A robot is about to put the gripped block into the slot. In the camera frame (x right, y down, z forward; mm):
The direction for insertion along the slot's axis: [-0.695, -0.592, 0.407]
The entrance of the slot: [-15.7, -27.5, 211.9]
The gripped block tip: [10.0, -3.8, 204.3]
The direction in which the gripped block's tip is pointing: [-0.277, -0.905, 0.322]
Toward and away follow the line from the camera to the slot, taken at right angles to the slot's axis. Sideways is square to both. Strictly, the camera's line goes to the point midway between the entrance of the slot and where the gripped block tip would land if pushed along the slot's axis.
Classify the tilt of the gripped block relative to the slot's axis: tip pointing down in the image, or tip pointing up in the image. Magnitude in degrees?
31° up

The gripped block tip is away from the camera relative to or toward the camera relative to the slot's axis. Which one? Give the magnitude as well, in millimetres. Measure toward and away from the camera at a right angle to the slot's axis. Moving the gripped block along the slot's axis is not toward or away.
7.2 mm away

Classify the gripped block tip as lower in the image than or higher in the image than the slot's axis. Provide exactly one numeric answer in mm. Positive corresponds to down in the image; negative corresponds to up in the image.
1.8
